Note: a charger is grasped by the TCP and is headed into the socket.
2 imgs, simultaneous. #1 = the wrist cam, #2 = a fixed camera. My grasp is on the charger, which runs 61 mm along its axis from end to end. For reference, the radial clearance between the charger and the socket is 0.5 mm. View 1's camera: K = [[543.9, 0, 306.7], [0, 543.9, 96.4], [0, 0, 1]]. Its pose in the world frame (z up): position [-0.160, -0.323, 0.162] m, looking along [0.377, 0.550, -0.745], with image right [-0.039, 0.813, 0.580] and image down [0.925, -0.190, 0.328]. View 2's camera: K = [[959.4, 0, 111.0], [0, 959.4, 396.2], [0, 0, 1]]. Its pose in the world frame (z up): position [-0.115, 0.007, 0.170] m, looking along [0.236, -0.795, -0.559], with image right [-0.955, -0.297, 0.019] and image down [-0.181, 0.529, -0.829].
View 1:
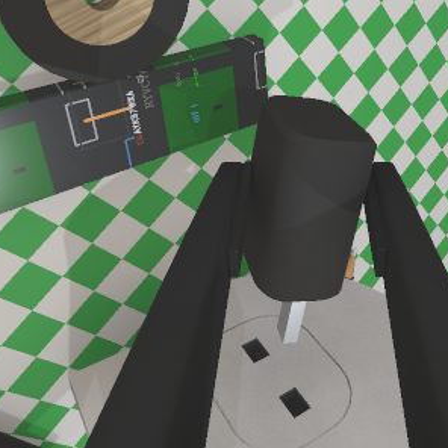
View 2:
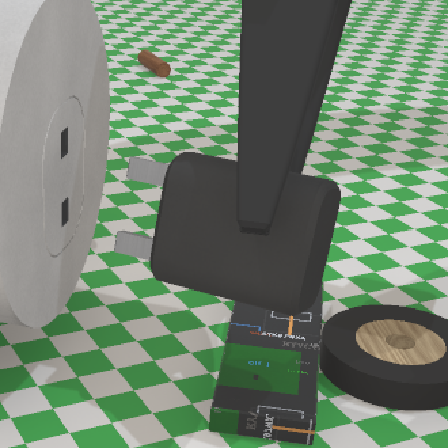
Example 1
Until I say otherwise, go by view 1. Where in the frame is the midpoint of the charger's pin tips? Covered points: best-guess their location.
[275, 310]

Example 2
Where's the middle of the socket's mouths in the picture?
[274, 374]

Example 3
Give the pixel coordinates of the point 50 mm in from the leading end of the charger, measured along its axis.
[309, 155]

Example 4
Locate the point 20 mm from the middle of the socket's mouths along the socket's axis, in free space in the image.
[275, 323]

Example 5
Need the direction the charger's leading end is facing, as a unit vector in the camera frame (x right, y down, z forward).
[-0.20, 0.95, 0.26]

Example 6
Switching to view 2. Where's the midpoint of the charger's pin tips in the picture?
[123, 204]

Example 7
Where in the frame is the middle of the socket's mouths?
[64, 178]

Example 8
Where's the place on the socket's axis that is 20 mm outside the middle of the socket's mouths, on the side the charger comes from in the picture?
[127, 186]

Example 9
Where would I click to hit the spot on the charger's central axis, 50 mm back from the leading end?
[281, 241]

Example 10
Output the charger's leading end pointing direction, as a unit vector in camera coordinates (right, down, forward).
[-0.88, -0.28, 0.39]

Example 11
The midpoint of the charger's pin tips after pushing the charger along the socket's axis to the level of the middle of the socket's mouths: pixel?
[61, 195]

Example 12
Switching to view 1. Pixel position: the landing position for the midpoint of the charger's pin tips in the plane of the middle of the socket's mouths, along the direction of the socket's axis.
[274, 359]

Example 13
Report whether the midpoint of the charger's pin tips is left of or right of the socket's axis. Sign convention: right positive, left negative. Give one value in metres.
0.000

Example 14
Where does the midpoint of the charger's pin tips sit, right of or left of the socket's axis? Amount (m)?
0.000 m

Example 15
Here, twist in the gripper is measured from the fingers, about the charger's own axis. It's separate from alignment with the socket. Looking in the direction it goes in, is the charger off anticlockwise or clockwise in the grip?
anticlockwise

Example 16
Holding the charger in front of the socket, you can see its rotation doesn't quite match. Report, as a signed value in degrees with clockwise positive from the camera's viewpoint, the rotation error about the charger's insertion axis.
+17 degrees

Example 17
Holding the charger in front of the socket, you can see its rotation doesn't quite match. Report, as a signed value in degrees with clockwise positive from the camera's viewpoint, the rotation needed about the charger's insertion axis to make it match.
-17 degrees

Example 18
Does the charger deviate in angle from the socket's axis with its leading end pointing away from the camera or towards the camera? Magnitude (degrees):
Towards, 6 degrees

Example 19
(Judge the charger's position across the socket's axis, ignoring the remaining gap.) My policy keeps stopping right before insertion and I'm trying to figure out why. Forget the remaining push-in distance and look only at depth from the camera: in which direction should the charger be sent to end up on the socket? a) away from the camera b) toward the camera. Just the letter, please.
b

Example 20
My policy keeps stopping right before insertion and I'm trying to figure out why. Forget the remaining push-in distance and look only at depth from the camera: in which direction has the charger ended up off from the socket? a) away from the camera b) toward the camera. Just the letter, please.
a

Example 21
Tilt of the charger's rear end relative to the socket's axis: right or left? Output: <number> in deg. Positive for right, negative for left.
9

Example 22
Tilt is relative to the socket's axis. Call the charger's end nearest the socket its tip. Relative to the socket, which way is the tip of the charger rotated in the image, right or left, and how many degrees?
Left, 9 degrees
